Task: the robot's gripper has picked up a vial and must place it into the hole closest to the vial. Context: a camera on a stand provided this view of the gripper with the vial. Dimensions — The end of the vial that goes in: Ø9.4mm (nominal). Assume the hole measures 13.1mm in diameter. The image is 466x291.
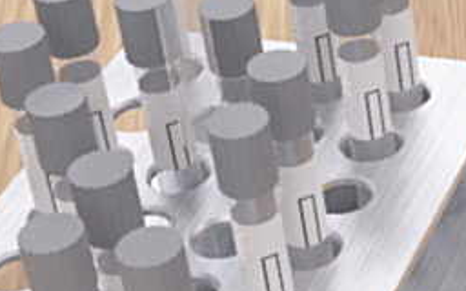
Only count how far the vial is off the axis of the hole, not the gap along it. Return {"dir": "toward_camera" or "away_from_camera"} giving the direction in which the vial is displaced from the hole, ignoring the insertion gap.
{"dir": "toward_camera"}

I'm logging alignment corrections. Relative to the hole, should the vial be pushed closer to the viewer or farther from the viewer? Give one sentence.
It should be pushed farther from the viewer.

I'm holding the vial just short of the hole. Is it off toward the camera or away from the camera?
It's off toward the camera.

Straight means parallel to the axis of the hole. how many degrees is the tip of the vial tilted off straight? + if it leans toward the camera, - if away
+5°

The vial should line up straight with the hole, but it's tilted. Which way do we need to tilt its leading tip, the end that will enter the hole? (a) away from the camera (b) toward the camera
a
